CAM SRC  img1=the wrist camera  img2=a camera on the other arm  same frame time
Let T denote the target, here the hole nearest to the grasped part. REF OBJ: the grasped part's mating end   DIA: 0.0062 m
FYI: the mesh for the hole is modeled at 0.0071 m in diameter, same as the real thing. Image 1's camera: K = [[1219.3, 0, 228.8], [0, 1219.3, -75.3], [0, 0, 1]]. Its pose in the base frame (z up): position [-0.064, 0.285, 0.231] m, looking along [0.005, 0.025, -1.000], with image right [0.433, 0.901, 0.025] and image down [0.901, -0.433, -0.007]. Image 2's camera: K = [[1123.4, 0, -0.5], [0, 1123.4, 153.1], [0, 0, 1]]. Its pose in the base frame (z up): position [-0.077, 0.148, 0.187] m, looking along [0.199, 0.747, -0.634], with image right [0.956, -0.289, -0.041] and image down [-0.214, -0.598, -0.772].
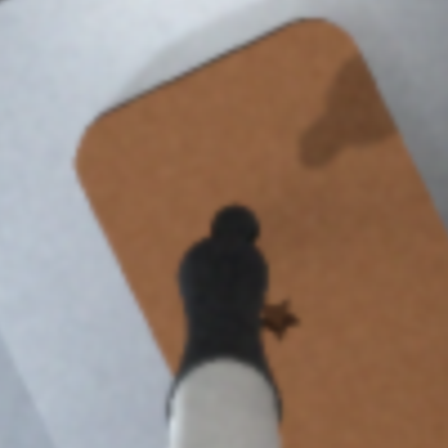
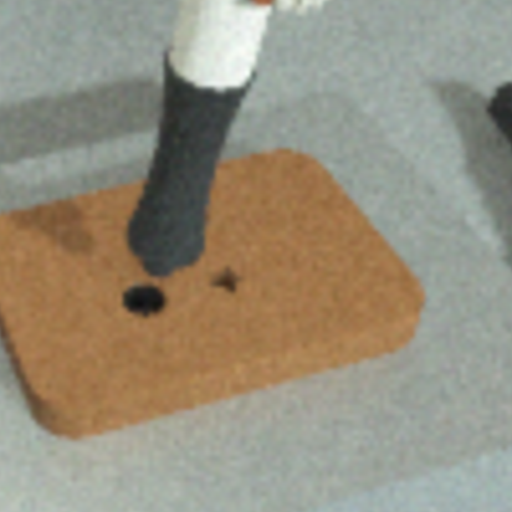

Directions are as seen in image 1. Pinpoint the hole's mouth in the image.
(235, 229)
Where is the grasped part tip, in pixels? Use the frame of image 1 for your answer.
(223, 261)
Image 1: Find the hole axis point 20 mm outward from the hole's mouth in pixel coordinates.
(239, 264)
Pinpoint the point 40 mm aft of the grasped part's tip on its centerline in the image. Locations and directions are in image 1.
(224, 401)
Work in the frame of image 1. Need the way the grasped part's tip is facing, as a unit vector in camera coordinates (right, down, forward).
[-0.01, -0.12, 0.99]
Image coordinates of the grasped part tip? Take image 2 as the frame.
(158, 265)
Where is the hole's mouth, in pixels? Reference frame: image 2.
(144, 299)
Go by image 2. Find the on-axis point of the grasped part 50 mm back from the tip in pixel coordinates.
(222, 15)
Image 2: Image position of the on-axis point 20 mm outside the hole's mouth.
(149, 214)
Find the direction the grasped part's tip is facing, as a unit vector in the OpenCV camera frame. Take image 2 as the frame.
[-0.08, 0.75, 0.66]
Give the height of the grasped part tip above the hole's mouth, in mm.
10.7 mm
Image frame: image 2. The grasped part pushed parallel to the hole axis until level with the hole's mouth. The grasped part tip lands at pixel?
(155, 309)
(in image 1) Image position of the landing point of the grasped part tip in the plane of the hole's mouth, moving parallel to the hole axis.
(221, 242)
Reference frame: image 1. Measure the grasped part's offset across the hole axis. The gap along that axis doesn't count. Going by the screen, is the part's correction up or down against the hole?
The correction is up on the screen.
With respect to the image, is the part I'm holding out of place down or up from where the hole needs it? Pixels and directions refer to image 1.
down
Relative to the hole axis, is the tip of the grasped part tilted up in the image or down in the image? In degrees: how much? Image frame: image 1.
Up, 7°
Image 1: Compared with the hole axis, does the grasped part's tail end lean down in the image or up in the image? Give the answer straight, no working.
Down
